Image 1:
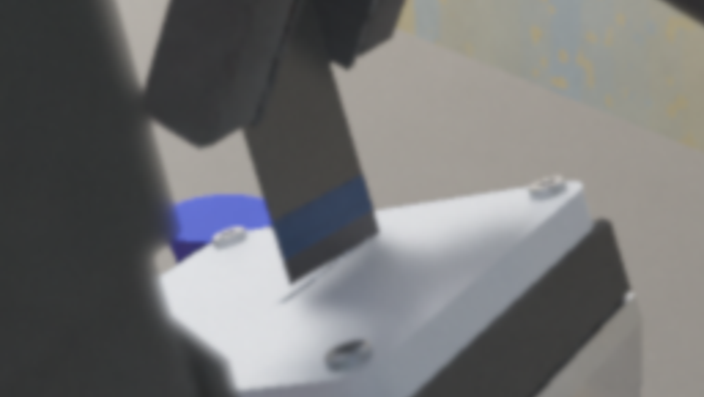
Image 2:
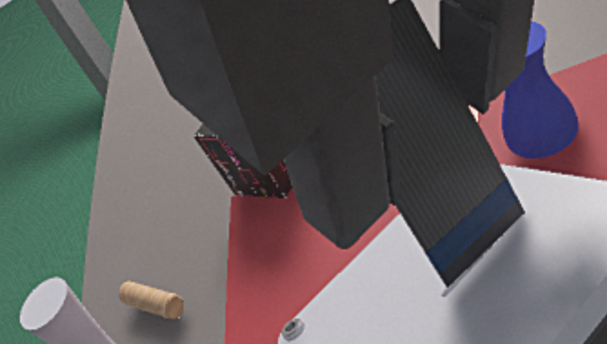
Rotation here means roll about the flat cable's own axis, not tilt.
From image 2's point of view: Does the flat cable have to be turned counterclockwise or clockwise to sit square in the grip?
counterclockwise
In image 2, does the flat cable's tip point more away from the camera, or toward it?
away
